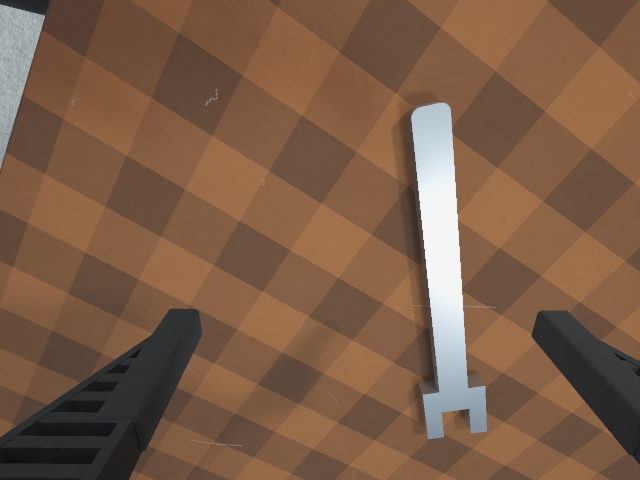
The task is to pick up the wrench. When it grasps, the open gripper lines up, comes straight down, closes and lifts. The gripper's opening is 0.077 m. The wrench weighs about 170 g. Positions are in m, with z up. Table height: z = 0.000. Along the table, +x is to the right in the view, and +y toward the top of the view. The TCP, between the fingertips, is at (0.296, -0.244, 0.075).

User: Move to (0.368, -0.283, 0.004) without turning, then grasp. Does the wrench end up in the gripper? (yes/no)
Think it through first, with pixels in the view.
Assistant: Open fingertips: (417, 300) and (587, 301)
Their height above the table: 0.004 m
Way in: clear.
The fingers overlap it by 0.005 m from their tips.
Width at the pads: 0.014 m
Once gripped, the pads press on it head-on.
Weight: about 170 g
Center of mass: (444, 312), 0.006 m horizontally from the middle of where it's gripped
The pads can hold that.
Answer: yes
